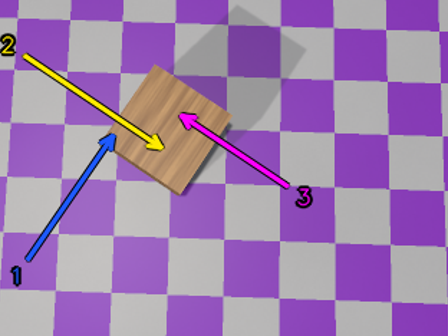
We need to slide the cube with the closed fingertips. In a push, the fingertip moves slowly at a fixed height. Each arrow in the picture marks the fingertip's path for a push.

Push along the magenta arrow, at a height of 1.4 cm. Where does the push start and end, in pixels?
From [287, 185] to [182, 116]

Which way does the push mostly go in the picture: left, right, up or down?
left

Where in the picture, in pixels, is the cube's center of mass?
[167, 133]

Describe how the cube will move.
It slides, and turns counterclockwise by about 50° (seen from above).
